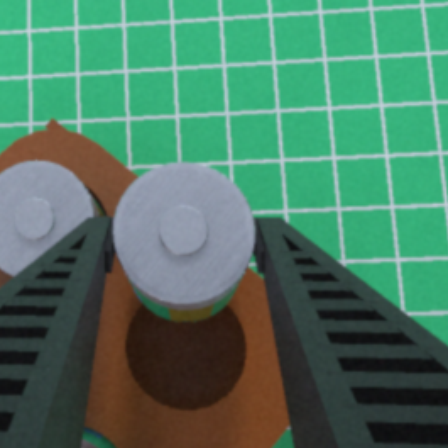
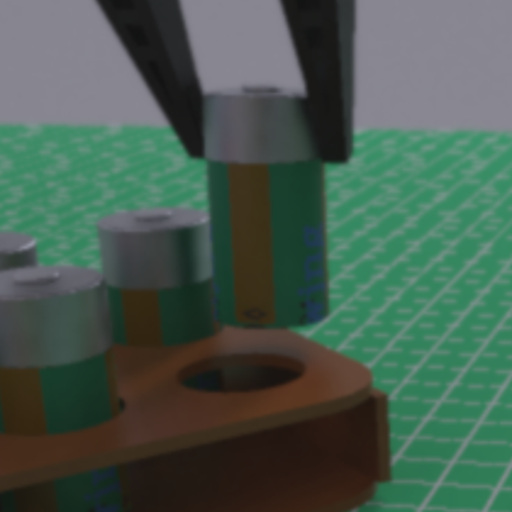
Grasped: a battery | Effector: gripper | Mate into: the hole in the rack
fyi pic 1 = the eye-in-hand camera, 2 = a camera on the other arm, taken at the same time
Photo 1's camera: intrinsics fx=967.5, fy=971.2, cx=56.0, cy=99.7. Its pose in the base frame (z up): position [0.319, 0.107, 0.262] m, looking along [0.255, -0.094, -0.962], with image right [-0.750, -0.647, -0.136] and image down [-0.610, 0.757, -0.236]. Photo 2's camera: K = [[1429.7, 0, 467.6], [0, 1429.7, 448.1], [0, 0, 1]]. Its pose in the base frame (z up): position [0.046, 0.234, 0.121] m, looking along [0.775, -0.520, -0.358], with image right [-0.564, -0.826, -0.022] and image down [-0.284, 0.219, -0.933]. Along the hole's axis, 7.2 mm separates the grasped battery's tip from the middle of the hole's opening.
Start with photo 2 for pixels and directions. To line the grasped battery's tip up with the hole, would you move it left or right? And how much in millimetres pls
left, 8 mm
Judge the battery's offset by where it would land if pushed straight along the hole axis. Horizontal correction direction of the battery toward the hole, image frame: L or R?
L
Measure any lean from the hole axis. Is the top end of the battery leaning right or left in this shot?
Right.
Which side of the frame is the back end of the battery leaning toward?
Right
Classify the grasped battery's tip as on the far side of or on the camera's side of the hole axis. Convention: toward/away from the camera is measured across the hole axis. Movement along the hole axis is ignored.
far side
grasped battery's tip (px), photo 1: (183, 264)
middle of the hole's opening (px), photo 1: (185, 347)
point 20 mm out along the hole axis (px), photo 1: (184, 348)
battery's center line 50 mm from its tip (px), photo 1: (183, 231)
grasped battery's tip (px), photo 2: (272, 317)
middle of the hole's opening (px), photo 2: (241, 372)
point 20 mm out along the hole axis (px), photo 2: (233, 282)
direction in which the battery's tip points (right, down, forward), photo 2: [0.00, 0.95, 0.32]
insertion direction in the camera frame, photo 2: [0.02, 0.93, 0.36]
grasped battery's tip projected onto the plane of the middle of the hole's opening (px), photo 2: (274, 347)
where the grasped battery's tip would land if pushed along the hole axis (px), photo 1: (184, 266)
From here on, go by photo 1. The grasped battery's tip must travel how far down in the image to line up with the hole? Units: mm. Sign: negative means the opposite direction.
19
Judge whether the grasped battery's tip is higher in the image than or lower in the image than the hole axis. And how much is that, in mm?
higher, 19 mm
